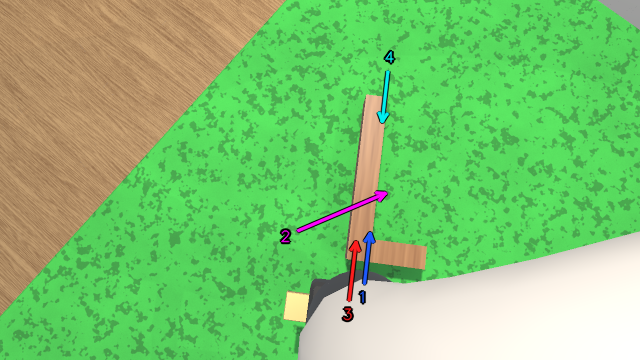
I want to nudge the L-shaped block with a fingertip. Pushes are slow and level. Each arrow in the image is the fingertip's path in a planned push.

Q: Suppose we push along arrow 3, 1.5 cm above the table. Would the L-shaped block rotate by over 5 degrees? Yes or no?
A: No
